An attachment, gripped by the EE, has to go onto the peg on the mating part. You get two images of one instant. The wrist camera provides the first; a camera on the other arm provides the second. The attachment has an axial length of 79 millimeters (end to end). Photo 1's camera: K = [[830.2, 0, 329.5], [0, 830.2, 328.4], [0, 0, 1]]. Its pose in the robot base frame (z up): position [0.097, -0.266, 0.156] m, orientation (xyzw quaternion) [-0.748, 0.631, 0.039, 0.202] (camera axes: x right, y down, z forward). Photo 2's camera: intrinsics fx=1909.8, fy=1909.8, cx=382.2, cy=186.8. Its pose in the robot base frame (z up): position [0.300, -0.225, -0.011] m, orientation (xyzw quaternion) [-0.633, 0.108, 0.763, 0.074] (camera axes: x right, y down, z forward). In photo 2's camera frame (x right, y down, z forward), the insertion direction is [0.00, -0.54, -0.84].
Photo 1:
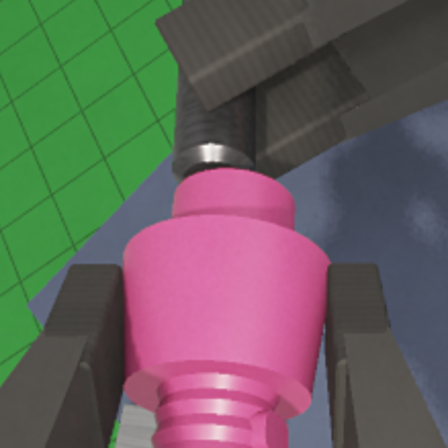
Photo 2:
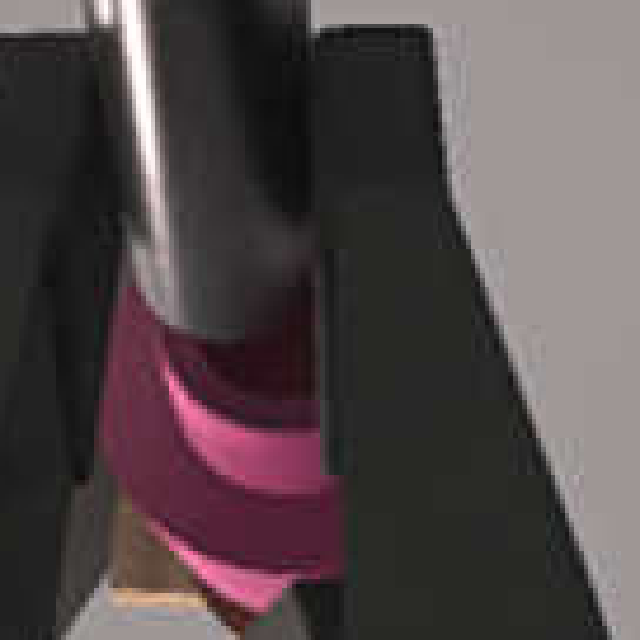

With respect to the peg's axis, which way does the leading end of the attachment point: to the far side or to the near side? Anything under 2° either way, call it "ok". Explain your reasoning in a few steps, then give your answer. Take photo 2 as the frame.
Leading end at (286, 310)
50 mm back along its center line: (315, 508)
If it were straight, that would be at (304, 540)
The difference has a component of 30.9 px to the far side
At about 8.74 px/mm, that's 30.9 / 8.74 = 3.5 mm
Its tail end leans asin(3.5 / 50) = 4° that way, so its leading end points to the near side
Final answer: near side
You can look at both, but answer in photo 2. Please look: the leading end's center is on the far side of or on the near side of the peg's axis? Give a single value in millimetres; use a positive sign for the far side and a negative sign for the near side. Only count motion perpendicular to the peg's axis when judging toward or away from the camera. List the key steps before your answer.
Photo 2: leading end at (286, 310), peg at (230, 271)
Photo 1: leading end at (235, 203), peg at (214, 180)
Let g be the gap along the axis, d the offset away from photo 2's camera, and s the offset to the right in photo 2
s ≈ 4.4 mm
In photo 2 it looks 3.8 mm out along the axis: 0.51 g - 0.86 d + 0.02 s = 3.8
In photo 1 it looks 4.0 mm out along the axis: 0.79 g + 0.19 d + 0.58 s = 4.0
Solving: g = 2.5 mm, d = -2.8 mm
Final answer: -2.8
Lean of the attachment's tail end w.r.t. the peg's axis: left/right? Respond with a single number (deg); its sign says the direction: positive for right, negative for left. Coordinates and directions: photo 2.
+2
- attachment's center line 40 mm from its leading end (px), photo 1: (217, 407)
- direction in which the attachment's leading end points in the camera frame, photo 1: [0.02, -0.90, 0.43]
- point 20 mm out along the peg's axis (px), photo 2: (244, 381)
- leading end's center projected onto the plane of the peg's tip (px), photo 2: (285, 295)
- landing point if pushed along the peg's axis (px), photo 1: (235, 193)
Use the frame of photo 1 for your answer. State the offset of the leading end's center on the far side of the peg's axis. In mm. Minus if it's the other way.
+3.3
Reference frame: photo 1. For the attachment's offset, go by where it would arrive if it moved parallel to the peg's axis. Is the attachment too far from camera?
Yes
